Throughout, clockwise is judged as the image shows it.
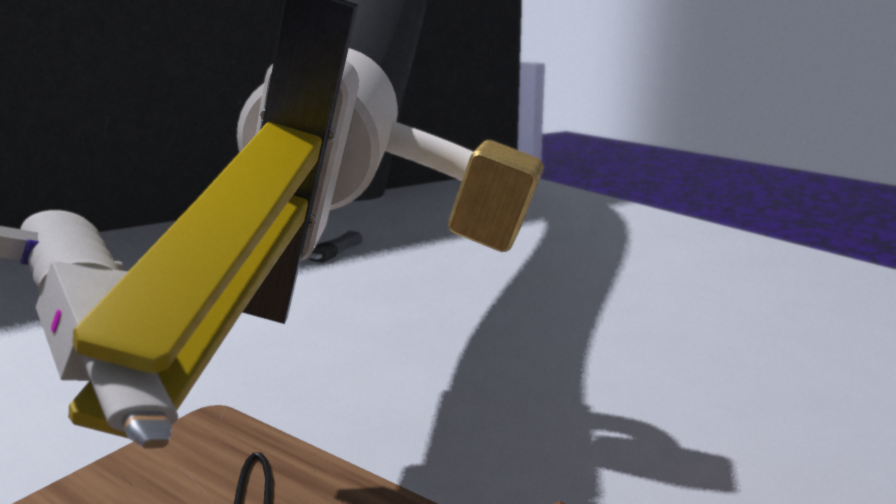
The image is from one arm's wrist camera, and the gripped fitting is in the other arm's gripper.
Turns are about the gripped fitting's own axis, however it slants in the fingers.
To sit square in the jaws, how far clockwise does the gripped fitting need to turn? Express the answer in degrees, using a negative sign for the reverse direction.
-14
